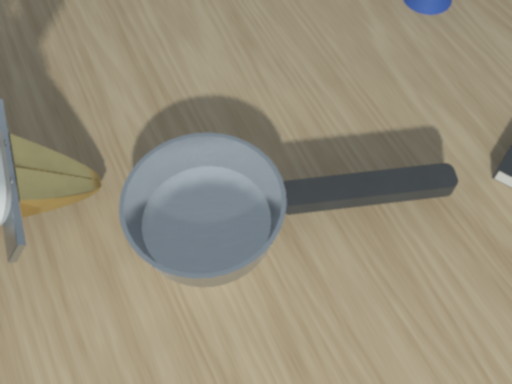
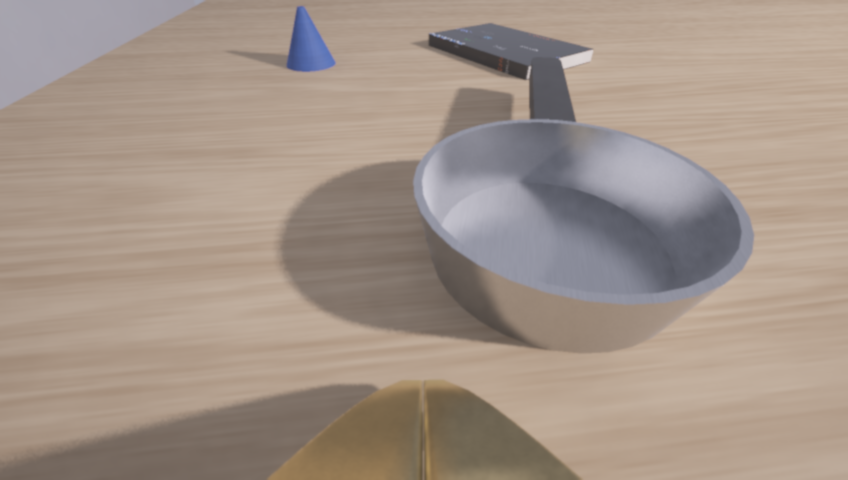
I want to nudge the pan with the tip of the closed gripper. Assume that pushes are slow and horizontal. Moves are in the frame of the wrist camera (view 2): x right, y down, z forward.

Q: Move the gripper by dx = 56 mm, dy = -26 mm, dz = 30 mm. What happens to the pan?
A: It slides, and turns counterclockwise by about 15° (seen from above).
